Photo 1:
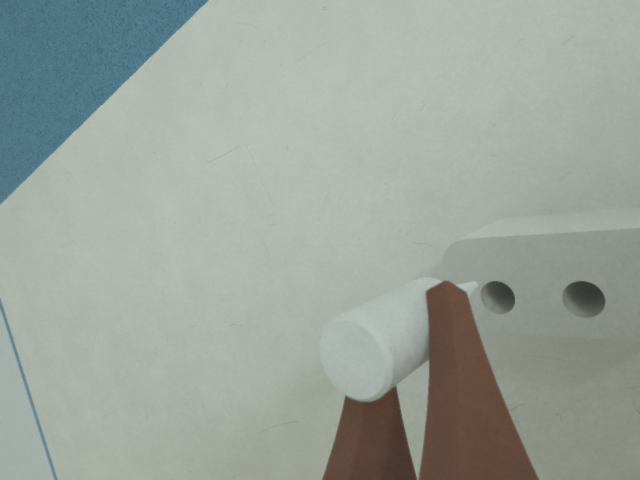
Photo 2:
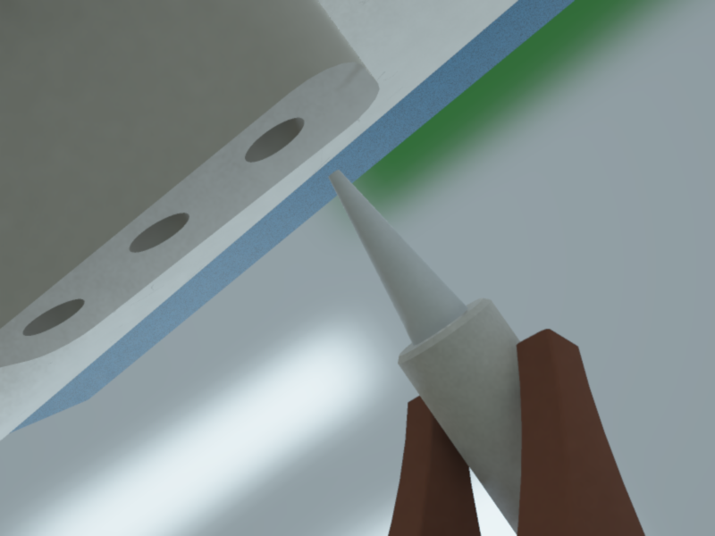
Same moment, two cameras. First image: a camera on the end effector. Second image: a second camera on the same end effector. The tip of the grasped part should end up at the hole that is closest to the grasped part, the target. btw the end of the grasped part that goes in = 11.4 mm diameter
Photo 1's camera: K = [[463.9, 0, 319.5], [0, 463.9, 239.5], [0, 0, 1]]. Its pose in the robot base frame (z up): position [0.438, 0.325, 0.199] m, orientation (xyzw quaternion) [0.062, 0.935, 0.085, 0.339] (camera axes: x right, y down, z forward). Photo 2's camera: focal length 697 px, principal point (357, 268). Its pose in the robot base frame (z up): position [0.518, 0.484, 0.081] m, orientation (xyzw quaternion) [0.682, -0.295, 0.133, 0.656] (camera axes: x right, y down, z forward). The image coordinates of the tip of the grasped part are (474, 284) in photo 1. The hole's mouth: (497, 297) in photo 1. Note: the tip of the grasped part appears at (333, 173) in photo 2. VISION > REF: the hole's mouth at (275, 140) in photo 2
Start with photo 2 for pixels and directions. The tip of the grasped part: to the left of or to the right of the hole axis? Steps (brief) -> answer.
Tip at (333, 173), hole at (275, 140)
Gap along the axis ≈ 8.8 mm
Pushed straight in, it lands at (305, 133)
Its miss has a component of 28.9 px right
Scale that way ≈ 5.86 px/mm
Offset = 28.9 / 5.86 = 4.9 mm
Answer: Right

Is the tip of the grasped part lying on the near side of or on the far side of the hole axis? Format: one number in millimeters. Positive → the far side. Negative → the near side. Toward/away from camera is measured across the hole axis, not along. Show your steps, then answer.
Photo 2: tip at (333, 173), hole at (275, 140)
Photo 1: tip at (474, 284), hole at (497, 297)
Let g be the gap along the axis, d the offset away from photo 2's camera, and s the offset to the right in photo 2
s ≈ 4.9 mm
In photo 2 it looks 10.3 mm out along the axis: 0.95 g + 0.31 d - 0.01 s = 10.3
In photo 1 it looks 2.4 mm out along the axis: 0.44 g - 0.69 d + 0.57 s = 2.4
Solving: g = 8.9 mm, d = 6.2 mm
Answer: 6.2

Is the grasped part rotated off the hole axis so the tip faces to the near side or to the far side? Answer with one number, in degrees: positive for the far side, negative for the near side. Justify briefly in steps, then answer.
Tip at (333, 173)
50 mm back along its center line: (500, 412)
If it were straight, that would be at (503, 414)
The difference has a component of 2.9 px to the far side
At about 1.1 px/mm, that's 2.9 / 1.1 = 2.6 mm
Its tail end leans asin(2.6 / 50) = 3° that way, so its tip points to the near side
Answer: -3
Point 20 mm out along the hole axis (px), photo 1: (475, 316)
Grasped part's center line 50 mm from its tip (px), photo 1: (401, 329)
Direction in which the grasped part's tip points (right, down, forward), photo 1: [0.62, -0.15, 0.77]
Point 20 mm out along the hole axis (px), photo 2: (343, 237)
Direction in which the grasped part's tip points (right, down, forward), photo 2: [-0.57, -0.82, 0.05]
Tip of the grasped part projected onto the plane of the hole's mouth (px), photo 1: (483, 277)
